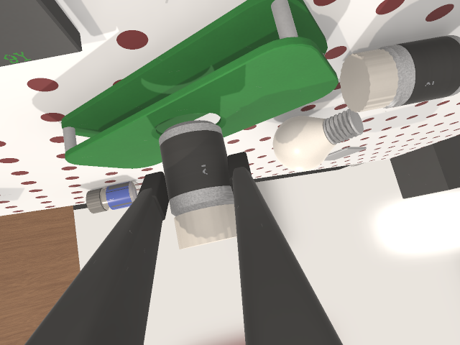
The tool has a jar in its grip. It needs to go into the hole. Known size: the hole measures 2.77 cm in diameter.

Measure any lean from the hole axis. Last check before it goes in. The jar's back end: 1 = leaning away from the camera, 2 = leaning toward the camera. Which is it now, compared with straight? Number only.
2
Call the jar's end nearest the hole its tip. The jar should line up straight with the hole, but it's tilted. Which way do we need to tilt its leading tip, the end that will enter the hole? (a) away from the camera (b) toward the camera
b
